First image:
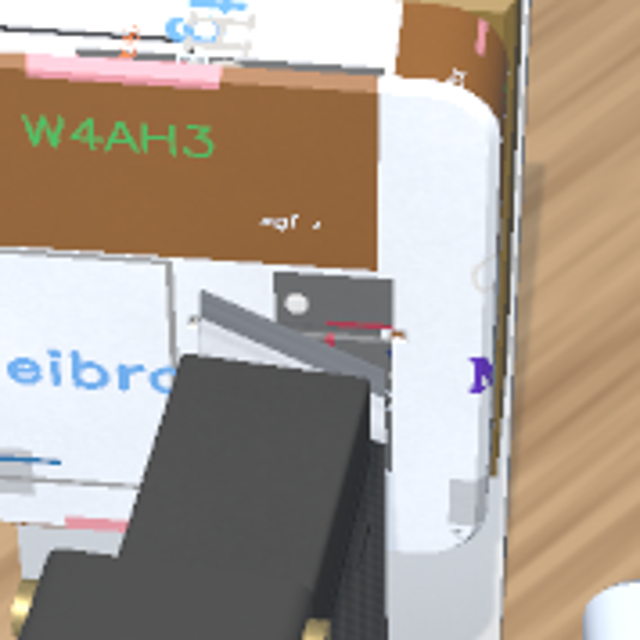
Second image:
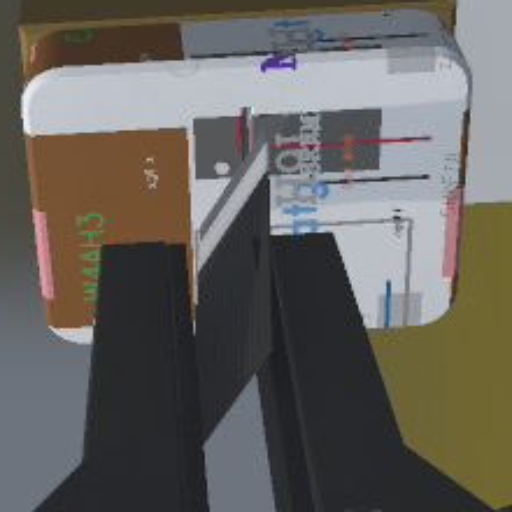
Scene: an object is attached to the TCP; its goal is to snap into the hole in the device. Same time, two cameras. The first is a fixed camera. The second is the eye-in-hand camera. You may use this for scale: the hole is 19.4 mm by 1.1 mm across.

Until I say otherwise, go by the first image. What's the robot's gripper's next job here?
Tilt the object's rear end 5° to the left and 7° further from the camera, pivoting on its tip. Twist it 30° anticlockwise, as seen from its rear end. Shift the object 2.2 mm further from the camera. Then guide it straight in.
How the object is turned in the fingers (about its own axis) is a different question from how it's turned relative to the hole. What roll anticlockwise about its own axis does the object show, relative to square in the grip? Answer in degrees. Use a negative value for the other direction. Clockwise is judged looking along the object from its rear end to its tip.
-30
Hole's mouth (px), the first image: [297, 329]
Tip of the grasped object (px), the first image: [293, 331]
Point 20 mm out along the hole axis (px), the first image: [273, 497]
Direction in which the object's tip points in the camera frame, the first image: [-0.03, -0.65, 0.76]
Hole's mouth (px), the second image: [248, 165]
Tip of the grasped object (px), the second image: [234, 177]
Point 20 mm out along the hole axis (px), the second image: [266, 268]
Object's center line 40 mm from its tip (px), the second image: [228, 396]
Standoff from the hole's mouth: 2.3 mm
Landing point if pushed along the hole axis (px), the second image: [232, 166]
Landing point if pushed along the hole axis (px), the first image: [295, 313]
